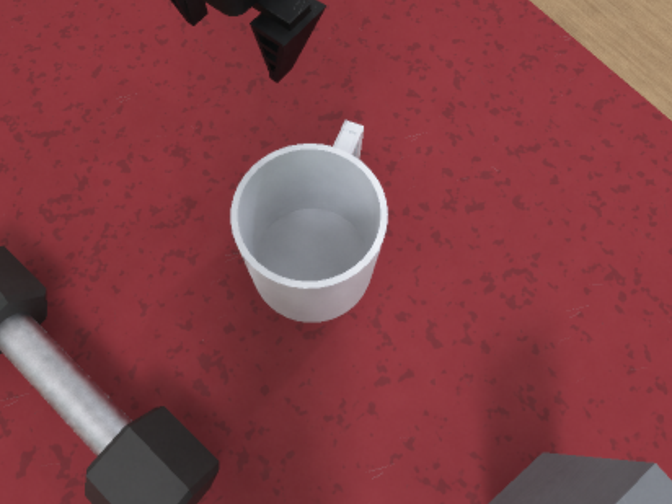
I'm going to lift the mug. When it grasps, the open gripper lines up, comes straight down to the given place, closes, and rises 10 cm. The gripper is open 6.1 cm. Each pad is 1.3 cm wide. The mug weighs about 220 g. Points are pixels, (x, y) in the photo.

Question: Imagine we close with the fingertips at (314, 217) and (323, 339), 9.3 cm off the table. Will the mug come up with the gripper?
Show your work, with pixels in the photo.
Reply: Way in: clear.
Between the pads: nothing. They close 0.6 cm short of it.
Answer: No
